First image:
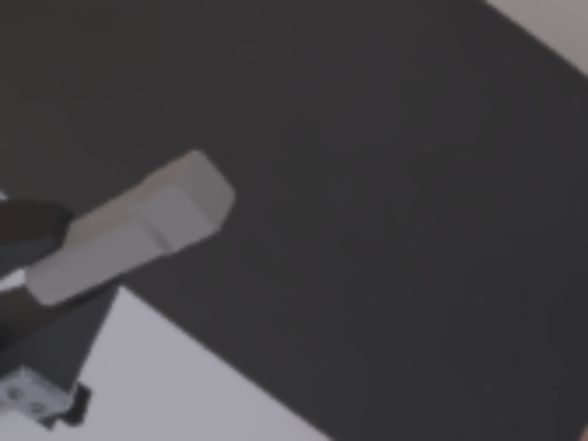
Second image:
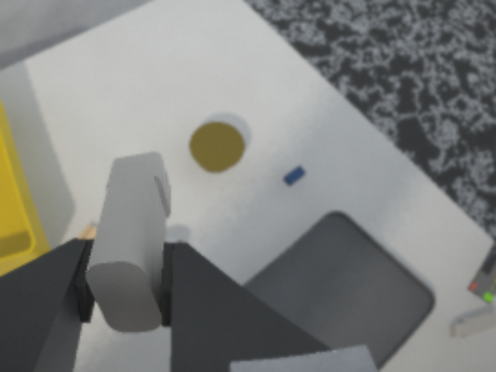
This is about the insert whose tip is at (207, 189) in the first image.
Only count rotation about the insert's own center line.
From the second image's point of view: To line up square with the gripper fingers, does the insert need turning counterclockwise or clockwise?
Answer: clockwise
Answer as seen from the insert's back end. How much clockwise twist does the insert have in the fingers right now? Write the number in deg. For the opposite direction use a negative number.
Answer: -13
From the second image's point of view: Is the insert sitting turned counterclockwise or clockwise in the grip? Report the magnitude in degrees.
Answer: counterclockwise, 13 deg
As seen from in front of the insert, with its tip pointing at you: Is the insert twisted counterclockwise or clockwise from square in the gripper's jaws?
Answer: clockwise
